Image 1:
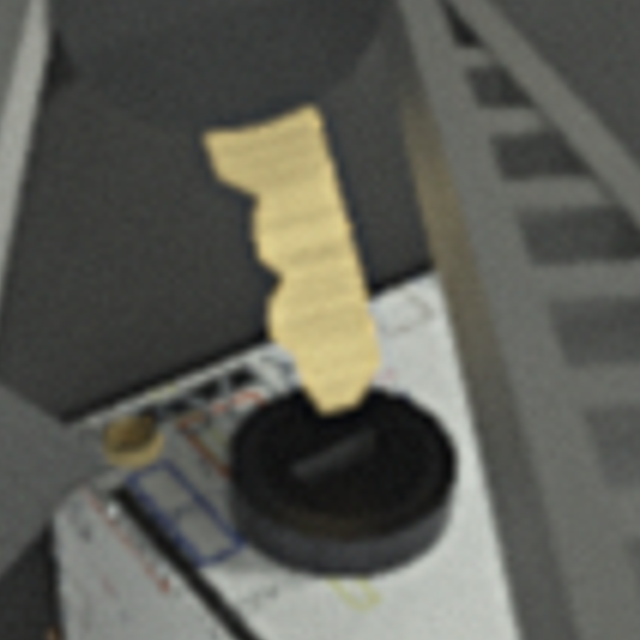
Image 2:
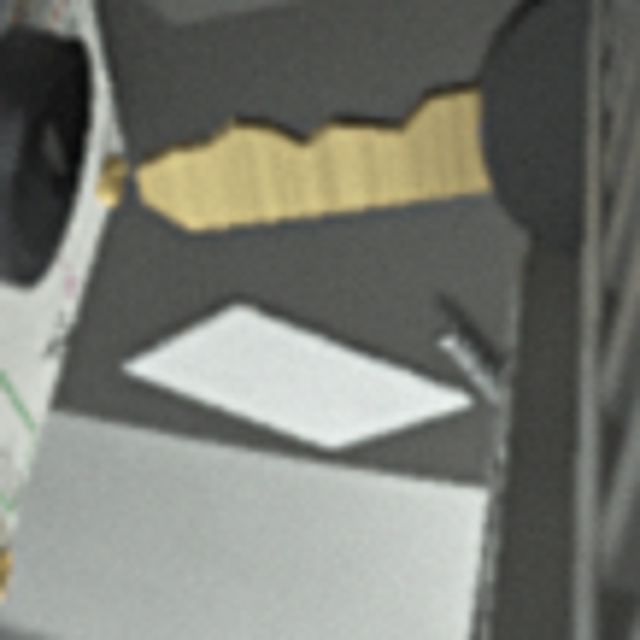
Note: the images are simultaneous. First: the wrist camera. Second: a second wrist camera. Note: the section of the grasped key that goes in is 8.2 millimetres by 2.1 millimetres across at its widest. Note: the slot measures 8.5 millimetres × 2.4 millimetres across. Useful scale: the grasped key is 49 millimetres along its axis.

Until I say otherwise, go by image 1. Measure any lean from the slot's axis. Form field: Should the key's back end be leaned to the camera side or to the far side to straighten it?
The back end should be leaned 9° to the camera side.
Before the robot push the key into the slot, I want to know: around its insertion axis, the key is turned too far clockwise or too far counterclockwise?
Too far clockwise
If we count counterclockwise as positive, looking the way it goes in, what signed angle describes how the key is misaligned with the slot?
-32°
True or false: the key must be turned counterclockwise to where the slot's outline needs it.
True
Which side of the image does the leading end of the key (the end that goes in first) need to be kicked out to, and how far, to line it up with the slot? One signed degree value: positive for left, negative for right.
17°
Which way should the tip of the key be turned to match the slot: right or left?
Left
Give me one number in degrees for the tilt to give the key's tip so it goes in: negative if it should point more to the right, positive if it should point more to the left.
+17°
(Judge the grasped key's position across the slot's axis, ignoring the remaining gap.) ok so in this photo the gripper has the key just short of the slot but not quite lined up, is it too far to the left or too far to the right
too far to the left
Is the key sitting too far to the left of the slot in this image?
Yes
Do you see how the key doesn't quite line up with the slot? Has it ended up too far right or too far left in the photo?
It's ended up too far left.
